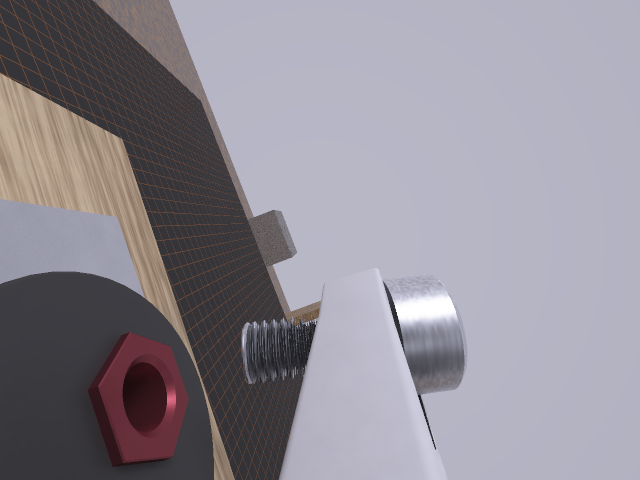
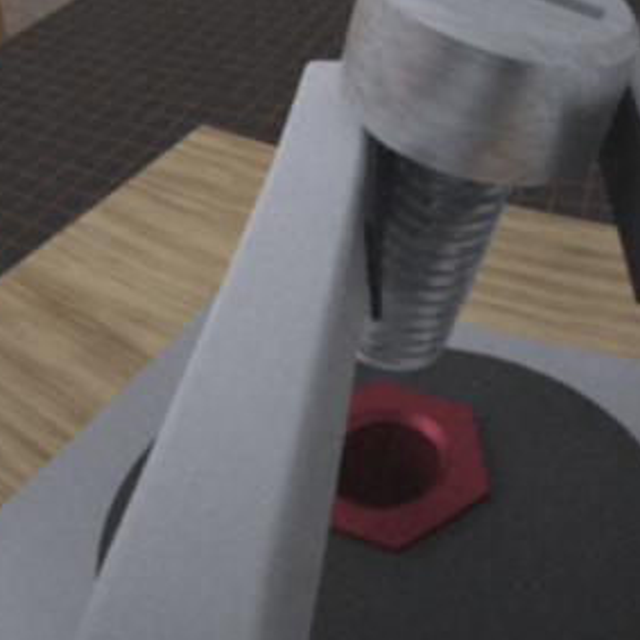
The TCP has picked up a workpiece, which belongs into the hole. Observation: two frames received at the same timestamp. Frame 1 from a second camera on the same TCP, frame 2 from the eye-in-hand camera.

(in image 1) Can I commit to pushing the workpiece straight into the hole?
No. Swing the workpiece's rear end 13° up in the image and 10° closer to the camera, pivoting on its tip. Move the workpiece 1.8 mm down in the image and 5.3 mm closer to the camera. Then slide it straight in.
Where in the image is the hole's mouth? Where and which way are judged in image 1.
(152, 393)
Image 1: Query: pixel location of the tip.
(246, 352)
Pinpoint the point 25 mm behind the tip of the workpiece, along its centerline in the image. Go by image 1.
(322, 343)
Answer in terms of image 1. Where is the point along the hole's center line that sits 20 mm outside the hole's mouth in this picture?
(209, 372)
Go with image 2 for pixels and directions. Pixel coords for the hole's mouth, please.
(384, 457)
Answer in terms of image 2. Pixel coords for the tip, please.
(388, 331)
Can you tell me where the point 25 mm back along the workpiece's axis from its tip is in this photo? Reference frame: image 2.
(429, 223)
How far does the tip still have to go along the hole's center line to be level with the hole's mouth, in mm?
31.1 mm
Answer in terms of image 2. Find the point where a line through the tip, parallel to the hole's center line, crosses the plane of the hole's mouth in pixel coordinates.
(393, 435)
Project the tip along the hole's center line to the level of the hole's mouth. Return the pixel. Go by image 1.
(161, 384)
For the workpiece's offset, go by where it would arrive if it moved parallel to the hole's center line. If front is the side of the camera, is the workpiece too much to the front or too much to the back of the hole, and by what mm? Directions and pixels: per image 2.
Too much to the back, 5.3 mm.
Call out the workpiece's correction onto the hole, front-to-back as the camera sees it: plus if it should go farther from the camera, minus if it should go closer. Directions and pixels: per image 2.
-5.3 mm
